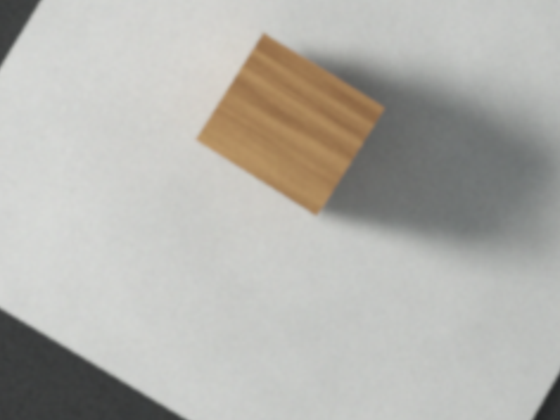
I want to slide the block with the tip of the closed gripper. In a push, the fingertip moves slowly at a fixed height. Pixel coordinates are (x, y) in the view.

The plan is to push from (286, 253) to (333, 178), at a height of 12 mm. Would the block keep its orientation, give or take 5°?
No.
